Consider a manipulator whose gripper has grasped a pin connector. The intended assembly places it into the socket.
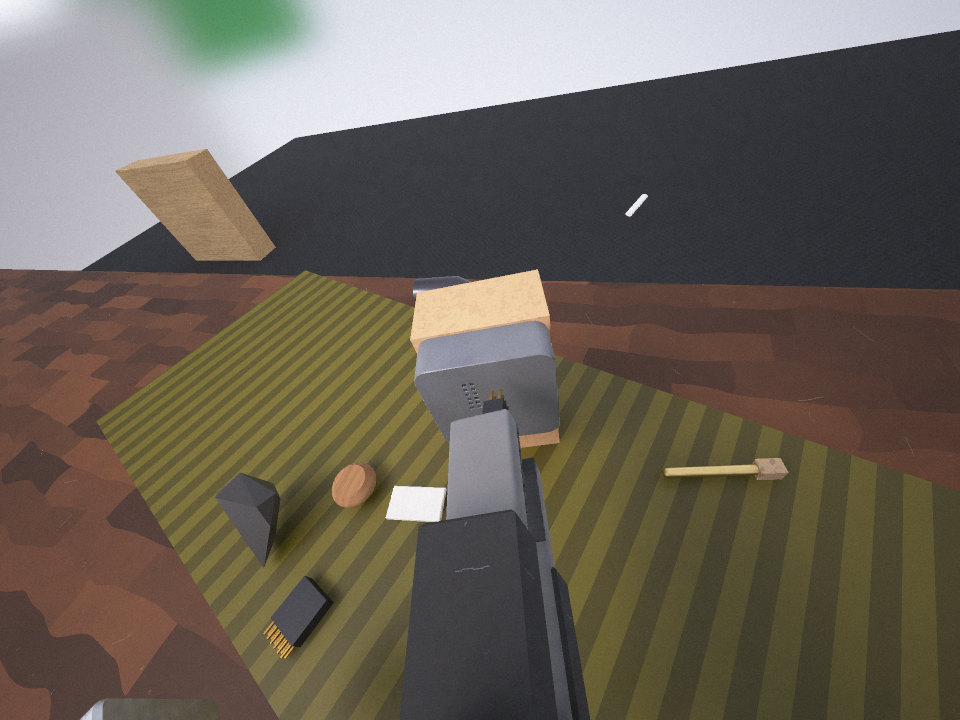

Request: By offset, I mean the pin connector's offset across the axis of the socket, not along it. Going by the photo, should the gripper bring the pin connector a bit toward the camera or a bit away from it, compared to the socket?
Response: A bit away from the camera, 7 mm.
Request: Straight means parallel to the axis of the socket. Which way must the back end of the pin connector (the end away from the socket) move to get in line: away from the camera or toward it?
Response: Away from the camera
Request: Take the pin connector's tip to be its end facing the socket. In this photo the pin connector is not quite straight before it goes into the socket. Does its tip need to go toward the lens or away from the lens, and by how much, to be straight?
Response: Toward the lens, 8°
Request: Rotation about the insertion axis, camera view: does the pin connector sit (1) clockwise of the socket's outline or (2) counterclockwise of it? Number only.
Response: 2
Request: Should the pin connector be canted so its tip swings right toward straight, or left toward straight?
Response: Left
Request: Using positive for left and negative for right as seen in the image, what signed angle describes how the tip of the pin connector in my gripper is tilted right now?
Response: -7°
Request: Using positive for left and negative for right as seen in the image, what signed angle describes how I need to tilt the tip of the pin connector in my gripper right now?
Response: 7°
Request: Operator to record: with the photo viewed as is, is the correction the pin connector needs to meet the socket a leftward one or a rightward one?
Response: Leftward
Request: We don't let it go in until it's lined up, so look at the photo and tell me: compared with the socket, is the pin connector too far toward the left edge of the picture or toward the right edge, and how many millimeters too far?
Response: Toward the right edge, 13 mm
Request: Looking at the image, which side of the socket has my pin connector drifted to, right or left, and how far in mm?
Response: Right, 13 mm
